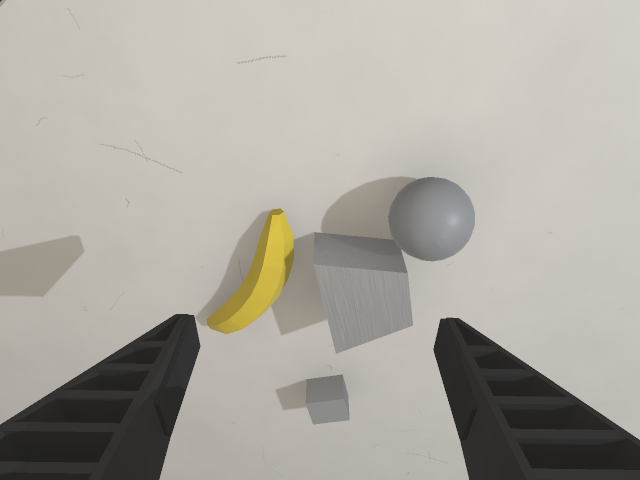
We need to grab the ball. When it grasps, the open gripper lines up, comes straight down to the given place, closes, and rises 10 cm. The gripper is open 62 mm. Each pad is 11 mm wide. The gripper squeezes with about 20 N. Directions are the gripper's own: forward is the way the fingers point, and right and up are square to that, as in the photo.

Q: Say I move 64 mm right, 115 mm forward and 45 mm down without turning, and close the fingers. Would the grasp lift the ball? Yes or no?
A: No
